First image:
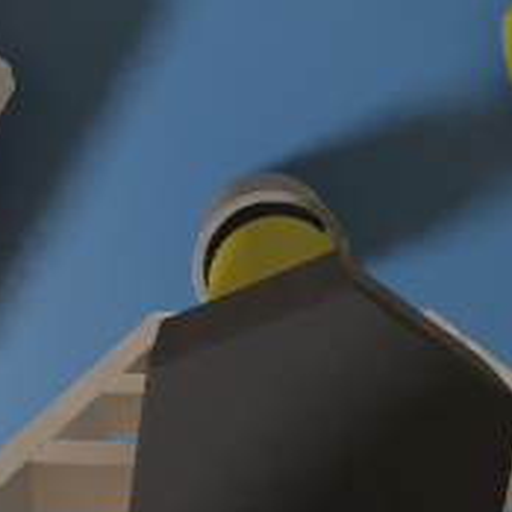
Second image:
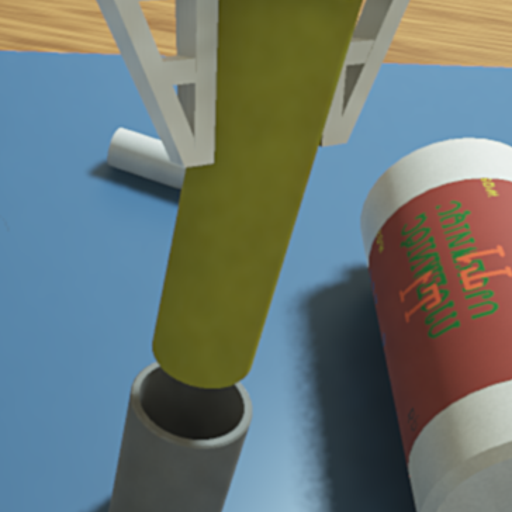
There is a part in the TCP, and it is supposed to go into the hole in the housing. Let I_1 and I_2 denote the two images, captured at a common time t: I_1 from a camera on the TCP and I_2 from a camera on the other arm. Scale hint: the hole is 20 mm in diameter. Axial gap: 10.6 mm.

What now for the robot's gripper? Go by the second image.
It's lined up and straight, so push it straight in.
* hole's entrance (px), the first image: (272, 269)
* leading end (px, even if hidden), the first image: (276, 281)
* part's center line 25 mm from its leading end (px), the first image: (284, 315)
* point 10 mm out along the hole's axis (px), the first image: (274, 280)
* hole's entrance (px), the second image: (191, 399)
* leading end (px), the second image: (200, 359)
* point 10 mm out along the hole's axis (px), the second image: (201, 361)
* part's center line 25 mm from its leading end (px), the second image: (227, 248)
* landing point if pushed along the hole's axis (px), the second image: (190, 399)
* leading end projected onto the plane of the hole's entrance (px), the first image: (274, 269)
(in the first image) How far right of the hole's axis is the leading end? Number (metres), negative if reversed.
+0.0003
